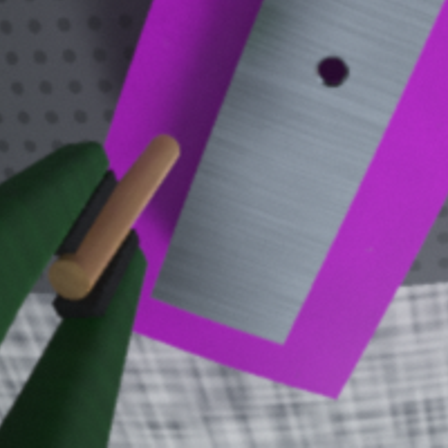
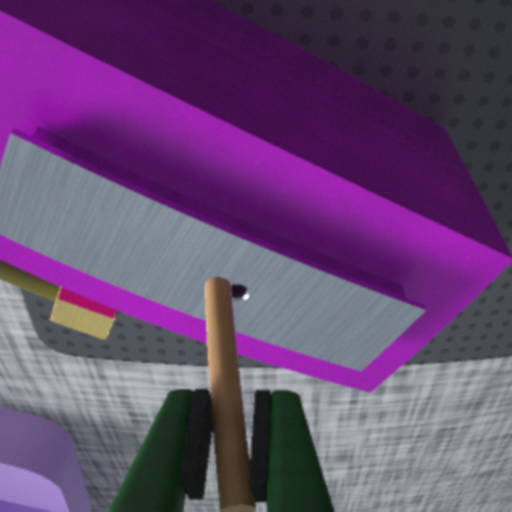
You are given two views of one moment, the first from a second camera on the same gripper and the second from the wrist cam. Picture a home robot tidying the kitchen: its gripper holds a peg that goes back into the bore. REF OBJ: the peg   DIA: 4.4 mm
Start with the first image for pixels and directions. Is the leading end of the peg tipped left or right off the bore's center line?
Right
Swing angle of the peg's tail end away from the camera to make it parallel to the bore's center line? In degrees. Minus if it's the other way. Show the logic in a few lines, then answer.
Leading end at [164, 148]
30 mm back along its center line: [100, 237]
If it were straight, that would be at [108, 260]
The difference has a component of 18.4 px towards the camera
At about 7.09 px/mm, that's 18.4 / 7.09 = 2.6 mm
Its tail end leans asin(2.6 / 30) = 5° that way, so its leading end points away from the camera
So: 5
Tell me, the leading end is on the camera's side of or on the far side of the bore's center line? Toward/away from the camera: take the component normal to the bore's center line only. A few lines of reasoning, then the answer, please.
The first image: leading end at [164, 148], bore at [331, 71]
The second image: leading end at [217, 286], bore at [236, 292]
Let g be the gap along the axis, d the offset away from the first image's camera, and s the offset to the right in the first image
s ≈ -21.3 mm
In the first image it looks 13.2 mm out along the axis: 0.34 g + 0.91 d + 0.22 s = 13.2
In the second image it looks -0.9 mm out along the axis: 0.72 g - 0.25 d + 0.64 s = -0.9
Solving: g = 21.7 mm, d = 11.5 mm
So: Far side
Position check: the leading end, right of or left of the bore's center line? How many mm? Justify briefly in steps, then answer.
Leading end at [164, 148], bore at [331, 71]
Gap along the axis ≈ 21.6 mm
Pushed straight in, it lands at [192, 95]
Its miss has a component of 127.4 px left
Scale that way ≈ 5.98 px/mm
Offset = 127.4 / 5.98 = 21.3 mm
So: 21.3 mm left
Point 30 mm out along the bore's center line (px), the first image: [327, 148]
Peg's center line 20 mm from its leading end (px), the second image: [225, 383]
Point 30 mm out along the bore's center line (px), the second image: [233, 405]
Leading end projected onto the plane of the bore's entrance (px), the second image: [223, 208]
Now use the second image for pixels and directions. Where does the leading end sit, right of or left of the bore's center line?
Left
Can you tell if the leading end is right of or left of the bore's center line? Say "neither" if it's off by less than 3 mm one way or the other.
Left
